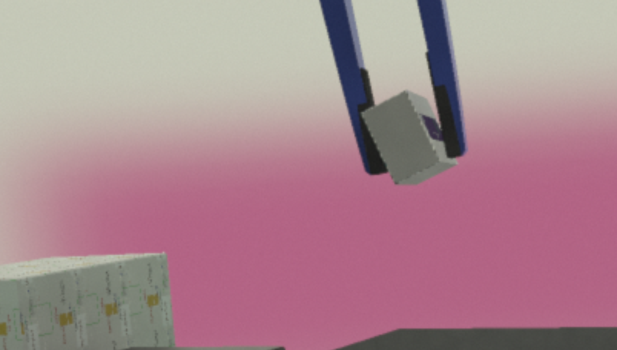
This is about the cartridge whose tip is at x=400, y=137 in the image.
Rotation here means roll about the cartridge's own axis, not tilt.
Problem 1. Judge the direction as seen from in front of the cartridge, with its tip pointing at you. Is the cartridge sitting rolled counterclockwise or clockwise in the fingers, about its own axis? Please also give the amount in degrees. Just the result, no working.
counterclockwise, 14°
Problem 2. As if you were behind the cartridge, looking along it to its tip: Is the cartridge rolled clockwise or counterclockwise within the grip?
clockwise
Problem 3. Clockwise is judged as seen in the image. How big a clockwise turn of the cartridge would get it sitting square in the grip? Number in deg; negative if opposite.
+14
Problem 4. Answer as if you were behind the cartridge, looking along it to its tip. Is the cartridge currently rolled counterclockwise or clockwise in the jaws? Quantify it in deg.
clockwise, 14°
